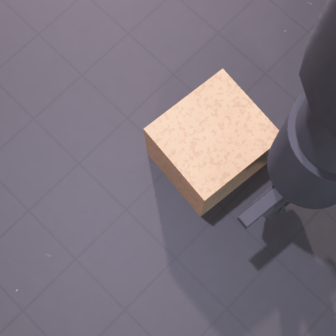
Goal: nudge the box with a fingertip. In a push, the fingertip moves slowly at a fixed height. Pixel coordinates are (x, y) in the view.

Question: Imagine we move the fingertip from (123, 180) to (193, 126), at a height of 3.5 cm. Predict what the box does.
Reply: It slides, and turns clockwise by about 35° (seen from above).
